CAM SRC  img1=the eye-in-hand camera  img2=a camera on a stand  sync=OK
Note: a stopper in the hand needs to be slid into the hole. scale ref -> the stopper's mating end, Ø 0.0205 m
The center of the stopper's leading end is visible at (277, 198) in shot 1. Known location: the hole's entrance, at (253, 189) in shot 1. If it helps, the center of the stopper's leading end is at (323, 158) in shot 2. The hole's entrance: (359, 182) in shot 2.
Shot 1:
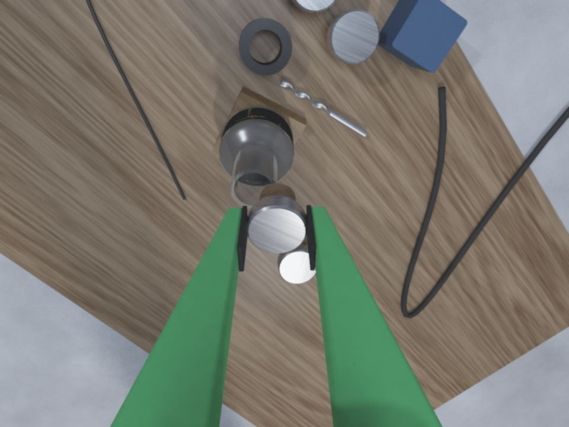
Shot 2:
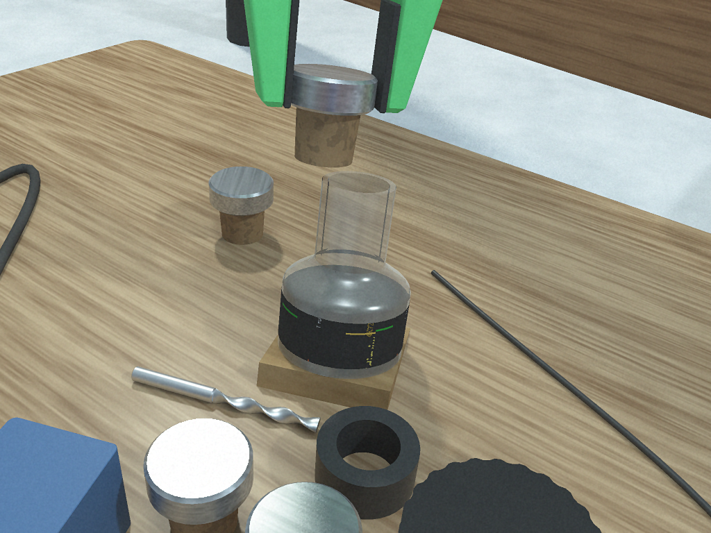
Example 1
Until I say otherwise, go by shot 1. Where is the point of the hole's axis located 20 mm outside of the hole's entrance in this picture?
(251, 211)
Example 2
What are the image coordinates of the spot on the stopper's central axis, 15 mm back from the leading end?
(277, 215)
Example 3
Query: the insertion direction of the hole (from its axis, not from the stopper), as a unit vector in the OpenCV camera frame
[-0.01, -0.58, 0.82]
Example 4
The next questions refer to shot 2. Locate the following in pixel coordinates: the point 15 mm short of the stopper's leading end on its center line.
(328, 113)
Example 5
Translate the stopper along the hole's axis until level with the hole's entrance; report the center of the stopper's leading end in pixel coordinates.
(321, 180)
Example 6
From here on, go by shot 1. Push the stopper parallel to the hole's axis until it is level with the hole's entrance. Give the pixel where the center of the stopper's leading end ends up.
(277, 191)
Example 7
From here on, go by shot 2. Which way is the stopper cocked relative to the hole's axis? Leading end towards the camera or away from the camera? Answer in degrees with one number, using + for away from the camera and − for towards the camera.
0
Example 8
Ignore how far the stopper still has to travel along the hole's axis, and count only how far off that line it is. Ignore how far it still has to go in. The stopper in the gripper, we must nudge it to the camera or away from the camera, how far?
Away from the camera, 2.8 mm.
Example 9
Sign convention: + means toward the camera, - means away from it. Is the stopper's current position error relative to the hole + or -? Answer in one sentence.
The error is +.
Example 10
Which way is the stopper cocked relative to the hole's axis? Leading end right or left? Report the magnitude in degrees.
1° left
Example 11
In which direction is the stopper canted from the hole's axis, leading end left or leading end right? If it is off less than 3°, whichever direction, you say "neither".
neither
